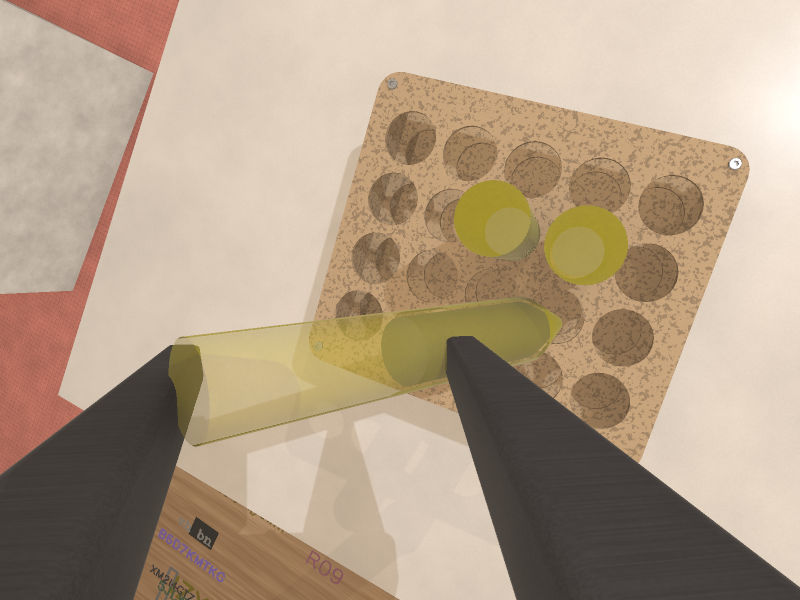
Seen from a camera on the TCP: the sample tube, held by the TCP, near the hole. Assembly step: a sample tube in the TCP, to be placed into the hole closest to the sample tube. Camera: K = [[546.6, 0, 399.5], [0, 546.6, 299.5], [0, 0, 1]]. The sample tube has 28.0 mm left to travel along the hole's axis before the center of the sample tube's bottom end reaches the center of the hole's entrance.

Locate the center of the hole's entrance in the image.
(555, 316)
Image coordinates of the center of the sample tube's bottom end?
(555, 323)
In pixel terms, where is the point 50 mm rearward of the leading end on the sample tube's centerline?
(449, 342)
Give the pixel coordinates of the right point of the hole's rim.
(584, 316)
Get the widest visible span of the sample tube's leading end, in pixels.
16 px
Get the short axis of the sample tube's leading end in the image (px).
13 px
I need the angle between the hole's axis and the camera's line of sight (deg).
5 degrees
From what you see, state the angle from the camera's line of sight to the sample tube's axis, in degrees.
34 degrees
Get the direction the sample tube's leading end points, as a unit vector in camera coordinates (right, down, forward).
[0.75, -0.08, 0.65]
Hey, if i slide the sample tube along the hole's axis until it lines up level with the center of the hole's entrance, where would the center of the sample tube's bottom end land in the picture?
(555, 316)
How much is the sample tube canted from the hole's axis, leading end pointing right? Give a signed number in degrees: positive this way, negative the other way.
33
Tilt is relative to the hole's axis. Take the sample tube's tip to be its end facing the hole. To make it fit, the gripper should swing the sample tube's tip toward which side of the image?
Left
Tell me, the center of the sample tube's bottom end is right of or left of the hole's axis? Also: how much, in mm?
right, 0.3 mm
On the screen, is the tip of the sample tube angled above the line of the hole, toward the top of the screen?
Yes
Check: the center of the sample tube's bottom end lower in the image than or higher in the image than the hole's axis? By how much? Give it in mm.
0.0 mm
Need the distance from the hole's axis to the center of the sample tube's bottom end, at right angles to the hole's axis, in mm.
0.3 mm
